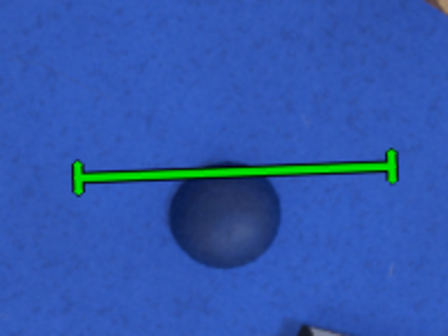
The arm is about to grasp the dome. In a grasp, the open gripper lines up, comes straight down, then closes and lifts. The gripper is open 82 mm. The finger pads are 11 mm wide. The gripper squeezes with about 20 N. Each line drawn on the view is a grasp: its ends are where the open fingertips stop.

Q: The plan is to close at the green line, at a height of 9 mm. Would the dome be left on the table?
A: Yes.
